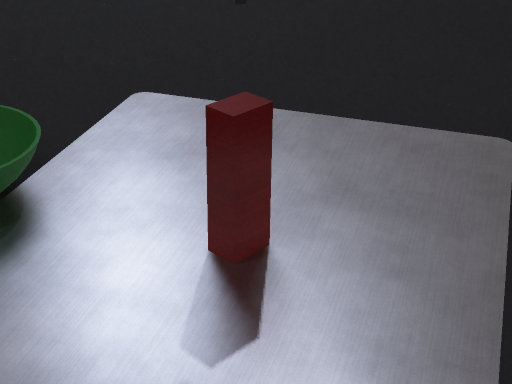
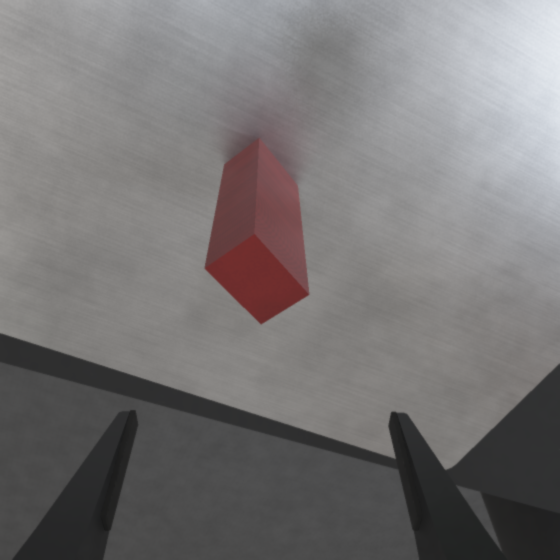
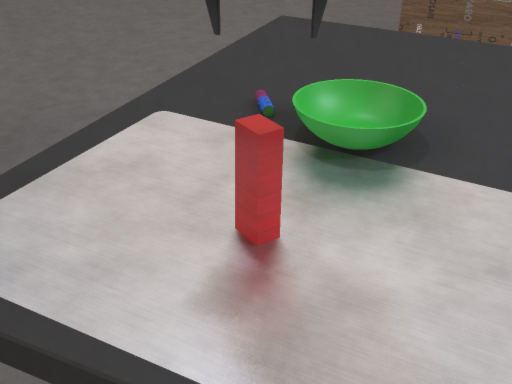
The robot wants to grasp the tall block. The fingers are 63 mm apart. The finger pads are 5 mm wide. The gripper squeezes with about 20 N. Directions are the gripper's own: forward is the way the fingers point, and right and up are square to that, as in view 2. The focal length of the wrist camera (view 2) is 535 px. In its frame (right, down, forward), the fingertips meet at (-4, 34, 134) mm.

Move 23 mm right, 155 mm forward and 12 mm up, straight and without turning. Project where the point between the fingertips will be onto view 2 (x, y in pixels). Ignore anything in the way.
(315, 152)

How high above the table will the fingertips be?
7 mm

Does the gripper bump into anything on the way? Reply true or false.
true

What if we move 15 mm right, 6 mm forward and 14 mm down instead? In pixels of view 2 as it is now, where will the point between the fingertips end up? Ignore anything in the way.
(318, 434)

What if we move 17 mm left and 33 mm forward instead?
(208, 333)

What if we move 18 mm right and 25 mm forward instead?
(328, 351)

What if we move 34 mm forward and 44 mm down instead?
(264, 428)
